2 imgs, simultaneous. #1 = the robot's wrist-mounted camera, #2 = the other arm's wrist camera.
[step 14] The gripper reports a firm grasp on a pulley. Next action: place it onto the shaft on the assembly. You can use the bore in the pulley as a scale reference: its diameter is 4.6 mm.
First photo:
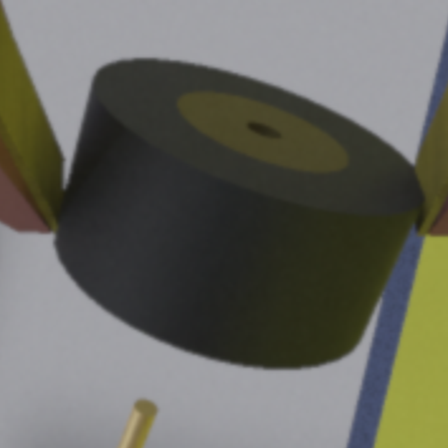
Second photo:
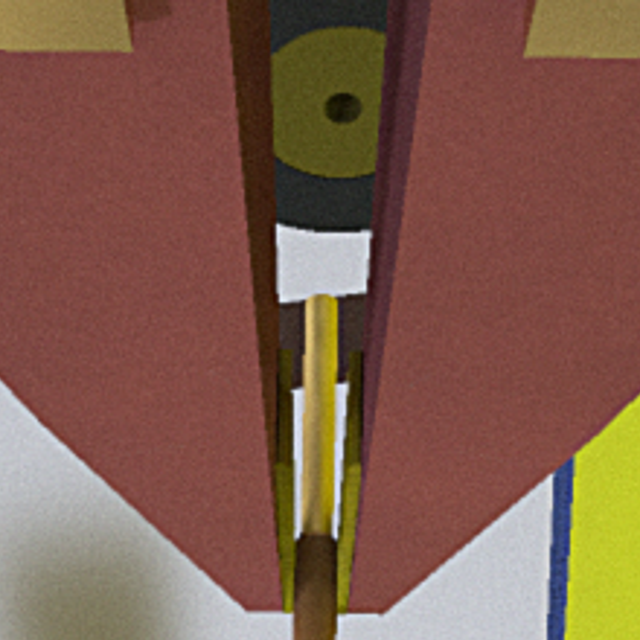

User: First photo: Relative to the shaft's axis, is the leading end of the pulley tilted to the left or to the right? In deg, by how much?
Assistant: 2° right
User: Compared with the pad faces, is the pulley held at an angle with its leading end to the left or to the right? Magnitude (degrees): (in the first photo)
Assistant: 18° left
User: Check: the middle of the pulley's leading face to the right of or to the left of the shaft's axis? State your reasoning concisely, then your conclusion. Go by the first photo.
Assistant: Leading end at [211, 281], shaft at [146, 407]
Gap along the axis ≈ 24.6 mm
Pushed straight on, it lands at [158, 411]
Its miss has a component of 13.1 px to the right
Scale that way ≈ 6.77 px/mm
Offset = 13.1 / 6.77 = 1.9 mm
So: right
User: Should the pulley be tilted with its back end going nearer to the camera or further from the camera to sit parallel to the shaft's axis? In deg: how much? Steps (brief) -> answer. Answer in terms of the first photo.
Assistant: Leading end at [211, 281]
20 mm back along its center line: [259, 142]
If it were straight, that would be at [263, 152]
The difference has a component of 8.7 px further from the camera
At about 3.52 px/mm, that's 8.7 / 3.52 = 2.5 mm
Its back end leans asin(2.5 / 20) = 7° that way, so its leading end points nearer to the camera
So: 7° nearer
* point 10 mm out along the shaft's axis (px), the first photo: [165, 357]
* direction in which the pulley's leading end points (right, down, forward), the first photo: [-0.31, 0.79, 0.52]
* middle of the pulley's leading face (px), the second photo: [343, 108]
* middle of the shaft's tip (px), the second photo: [322, 302]
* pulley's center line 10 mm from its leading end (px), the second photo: [342, 41]
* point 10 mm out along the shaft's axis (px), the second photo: [323, 222]
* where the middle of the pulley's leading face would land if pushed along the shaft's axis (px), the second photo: [339, 302]
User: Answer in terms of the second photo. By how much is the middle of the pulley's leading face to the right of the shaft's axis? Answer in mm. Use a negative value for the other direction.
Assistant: 2.0
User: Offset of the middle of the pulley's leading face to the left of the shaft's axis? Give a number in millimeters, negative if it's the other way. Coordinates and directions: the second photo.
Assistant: -2.0
